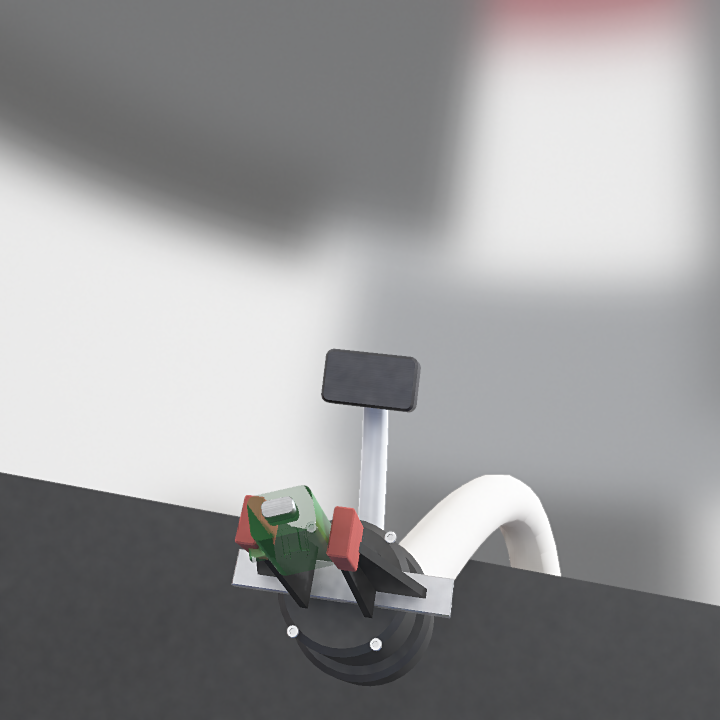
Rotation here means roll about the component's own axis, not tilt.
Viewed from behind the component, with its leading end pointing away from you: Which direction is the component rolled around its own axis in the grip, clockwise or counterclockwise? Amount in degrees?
Clockwise, 20 degrees
